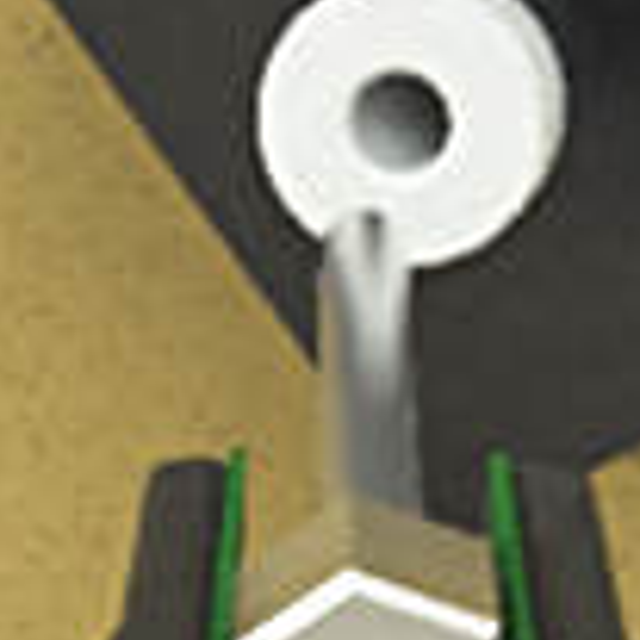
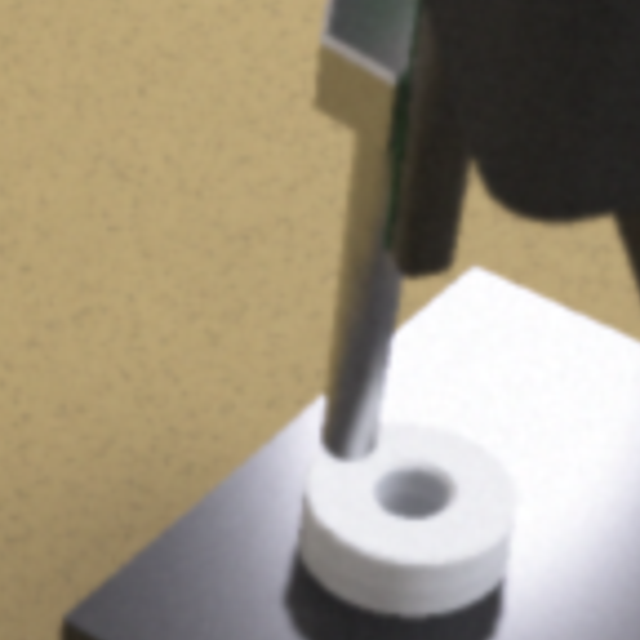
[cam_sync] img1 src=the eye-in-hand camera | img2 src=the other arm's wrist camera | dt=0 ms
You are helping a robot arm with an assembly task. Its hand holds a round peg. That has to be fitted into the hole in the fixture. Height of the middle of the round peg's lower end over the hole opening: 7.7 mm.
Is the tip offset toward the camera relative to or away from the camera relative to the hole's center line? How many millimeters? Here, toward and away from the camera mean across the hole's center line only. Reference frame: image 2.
toward, 2.2 mm
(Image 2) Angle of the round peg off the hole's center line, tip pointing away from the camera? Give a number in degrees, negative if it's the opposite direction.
16
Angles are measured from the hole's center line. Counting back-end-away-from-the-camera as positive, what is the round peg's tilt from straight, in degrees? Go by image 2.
-16 degrees
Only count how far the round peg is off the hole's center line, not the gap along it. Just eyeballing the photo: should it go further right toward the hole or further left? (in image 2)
It should go further right.
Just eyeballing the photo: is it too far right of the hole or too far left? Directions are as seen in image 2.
It's too far left.
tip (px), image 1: (363, 245)
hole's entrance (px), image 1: (397, 126)
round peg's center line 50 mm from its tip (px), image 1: (369, 589)
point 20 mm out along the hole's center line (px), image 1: (320, 187)
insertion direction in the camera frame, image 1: [0.38, -0.33, 0.86]
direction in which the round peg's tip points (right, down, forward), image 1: [0.11, -0.44, 0.89]
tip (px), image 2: (349, 437)
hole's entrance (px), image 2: (411, 488)
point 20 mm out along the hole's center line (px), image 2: (434, 331)
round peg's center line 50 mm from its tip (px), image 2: (393, 105)
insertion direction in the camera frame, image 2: [0.06, 0.67, 0.74]
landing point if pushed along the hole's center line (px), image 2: (342, 496)
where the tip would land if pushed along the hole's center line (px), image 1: (390, 219)
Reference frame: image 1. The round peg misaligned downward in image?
Yes
